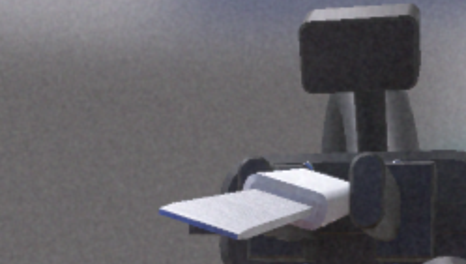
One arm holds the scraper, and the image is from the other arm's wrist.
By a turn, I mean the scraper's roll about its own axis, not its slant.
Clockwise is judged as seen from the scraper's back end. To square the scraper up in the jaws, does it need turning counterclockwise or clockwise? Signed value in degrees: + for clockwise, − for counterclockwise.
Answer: +18.0
